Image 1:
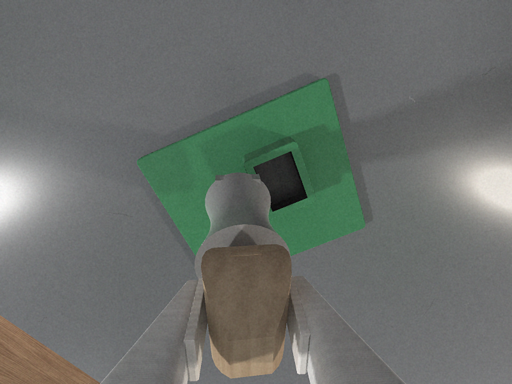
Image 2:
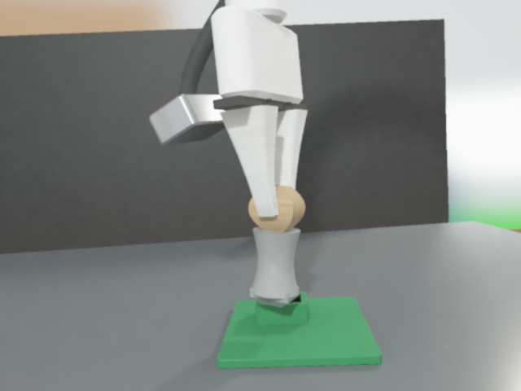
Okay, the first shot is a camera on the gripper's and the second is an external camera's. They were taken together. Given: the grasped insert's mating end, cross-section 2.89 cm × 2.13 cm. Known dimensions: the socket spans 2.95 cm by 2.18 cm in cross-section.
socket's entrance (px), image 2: (281, 298)
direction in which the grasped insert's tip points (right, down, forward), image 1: [-0.11, -0.45, 0.88]
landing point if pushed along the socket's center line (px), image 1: (237, 192)
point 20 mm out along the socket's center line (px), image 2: (280, 272)
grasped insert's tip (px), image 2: (274, 303)
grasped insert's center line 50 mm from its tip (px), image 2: (276, 234)
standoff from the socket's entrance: 4.3 mm
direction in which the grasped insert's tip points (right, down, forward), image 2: [-0.02, 1.00, 0.09]
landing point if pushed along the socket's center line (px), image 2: (274, 309)
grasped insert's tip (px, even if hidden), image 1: (237, 195)
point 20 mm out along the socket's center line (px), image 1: (288, 197)
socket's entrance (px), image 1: (281, 182)

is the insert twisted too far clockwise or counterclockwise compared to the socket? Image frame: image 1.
clockwise

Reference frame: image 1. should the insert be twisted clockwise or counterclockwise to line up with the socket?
counterclockwise
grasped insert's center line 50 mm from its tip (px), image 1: (243, 259)

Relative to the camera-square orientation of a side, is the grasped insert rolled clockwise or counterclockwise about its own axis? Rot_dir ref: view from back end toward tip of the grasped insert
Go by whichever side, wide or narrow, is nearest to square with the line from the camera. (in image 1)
clockwise

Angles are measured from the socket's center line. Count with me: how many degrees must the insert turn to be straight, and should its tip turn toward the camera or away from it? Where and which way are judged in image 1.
5 degrees, away from the camera.

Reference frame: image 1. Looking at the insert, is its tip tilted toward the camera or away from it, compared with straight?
toward

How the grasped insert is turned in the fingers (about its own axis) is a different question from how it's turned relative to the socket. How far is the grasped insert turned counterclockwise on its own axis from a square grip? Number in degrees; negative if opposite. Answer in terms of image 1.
0

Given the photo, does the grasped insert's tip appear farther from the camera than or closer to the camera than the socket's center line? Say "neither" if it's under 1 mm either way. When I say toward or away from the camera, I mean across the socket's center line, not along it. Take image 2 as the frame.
closer

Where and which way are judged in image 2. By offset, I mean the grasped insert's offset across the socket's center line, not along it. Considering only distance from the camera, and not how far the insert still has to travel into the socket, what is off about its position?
It is too close to the camera
